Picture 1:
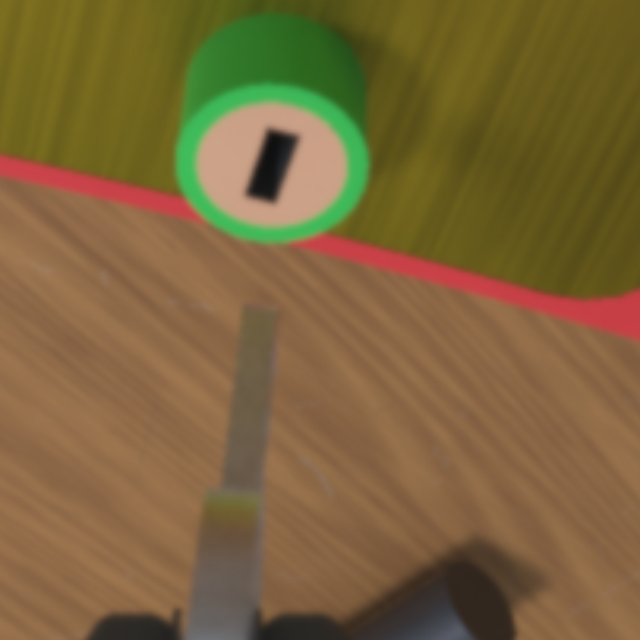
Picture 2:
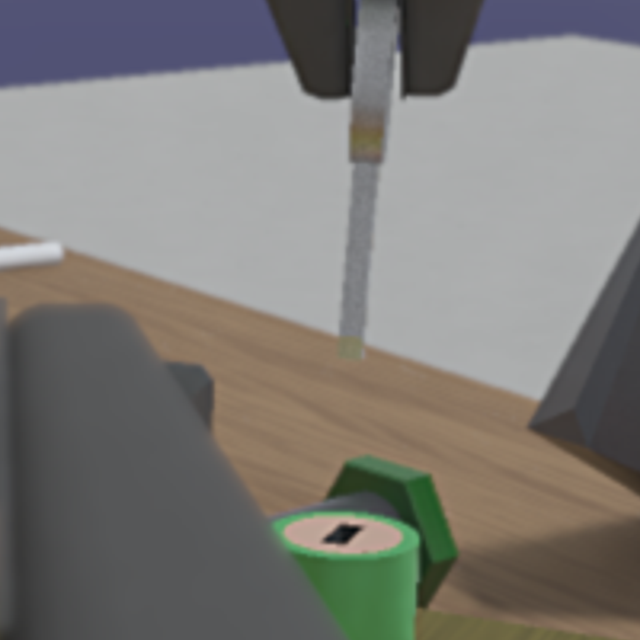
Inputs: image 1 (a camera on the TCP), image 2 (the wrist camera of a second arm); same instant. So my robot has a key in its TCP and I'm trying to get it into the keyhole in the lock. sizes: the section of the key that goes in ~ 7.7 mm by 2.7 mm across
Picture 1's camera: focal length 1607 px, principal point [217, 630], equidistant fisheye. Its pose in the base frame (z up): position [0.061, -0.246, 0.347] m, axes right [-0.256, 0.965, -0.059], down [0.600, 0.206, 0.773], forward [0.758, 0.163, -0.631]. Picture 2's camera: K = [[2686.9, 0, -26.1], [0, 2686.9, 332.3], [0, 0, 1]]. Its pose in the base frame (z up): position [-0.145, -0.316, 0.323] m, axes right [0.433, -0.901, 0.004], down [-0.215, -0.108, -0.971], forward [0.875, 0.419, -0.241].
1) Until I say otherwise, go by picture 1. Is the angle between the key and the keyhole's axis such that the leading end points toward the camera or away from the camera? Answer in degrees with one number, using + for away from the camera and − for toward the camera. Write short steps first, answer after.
If it were straight, the key would be seen about 40° from end-on
It's seen about 47° from end-on
Its back end leans 47 - 40 = 7° away from the camera, so its leading end points toward the camera
Answer: -7
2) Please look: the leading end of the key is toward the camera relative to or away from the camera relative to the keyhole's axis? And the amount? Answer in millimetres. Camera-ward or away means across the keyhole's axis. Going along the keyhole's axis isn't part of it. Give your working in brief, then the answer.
Picture 1: leading end at [262, 314], keyhole at [271, 166]
Picture 2: leading end at [350, 358], keyhole at [342, 534]
Let g be the gap along the axis, d the offset away from picture 1's camera, and s the offset to the right in picture 1
s ≈ 0.0 mm
In picture 1 it looks 12.0 mm out along the axis: 0.56 g + 0.83 d = 12.0
In picture 2 it looks 20.2 mm out along the axis: 0.95 g + 0.31 d + 0.02 s = 20.2
Solving: g = 21.2 mm, d = 0.1 mm
Answer: 0.1 mm away
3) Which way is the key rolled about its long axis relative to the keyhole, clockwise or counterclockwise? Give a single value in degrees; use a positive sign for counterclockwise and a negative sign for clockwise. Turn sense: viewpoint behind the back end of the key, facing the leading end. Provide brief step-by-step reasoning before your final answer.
Across its leading end, its midline runs from [245, 313] to [279, 315]
Matched to the keyhole, that would run from [246, 310] to [278, 318]
So it's rolled about 15° counterclockwise
Answer: +15
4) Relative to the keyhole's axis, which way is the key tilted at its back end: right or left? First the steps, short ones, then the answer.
Leading end at [262, 314]
20 mm back along its center line: [240, 513]
If it were straight, that would be at [251, 491]
The difference has a component of 10.1 px left
At about 13.73 px/mm, that's 10.1 / 13.73 = 0.7 mm
Its back end leans asin(0.7 / 20) = 2° that way, so its leading end points right
Answer: left
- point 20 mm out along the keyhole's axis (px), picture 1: [263, 304]
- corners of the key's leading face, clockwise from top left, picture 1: [245, 303], [279, 305], [279, 325], [245, 323]
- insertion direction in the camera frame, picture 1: [0.06, -0.77, 0.63]
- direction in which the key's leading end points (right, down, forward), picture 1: [0.10, -0.84, 0.53]
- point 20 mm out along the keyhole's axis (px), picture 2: [349, 368]
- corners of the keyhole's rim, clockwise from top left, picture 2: [318, 542], [340, 523], [366, 527], [344, 546]
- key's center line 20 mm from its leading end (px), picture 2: [365, 184]
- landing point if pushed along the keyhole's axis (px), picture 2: [343, 534]
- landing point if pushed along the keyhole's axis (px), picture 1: [271, 167]
